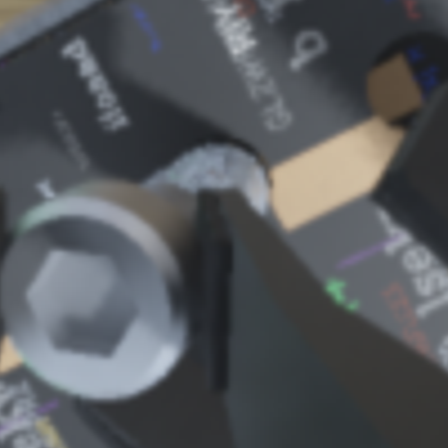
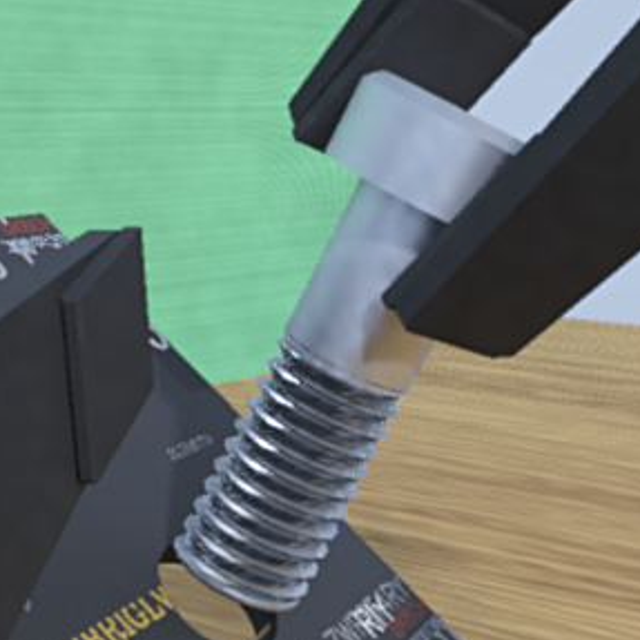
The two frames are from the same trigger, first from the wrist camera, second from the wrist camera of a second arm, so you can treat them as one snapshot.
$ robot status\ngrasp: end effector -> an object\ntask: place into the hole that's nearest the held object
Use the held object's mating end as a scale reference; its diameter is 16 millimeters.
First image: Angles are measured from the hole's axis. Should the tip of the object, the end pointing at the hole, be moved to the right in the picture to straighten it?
No
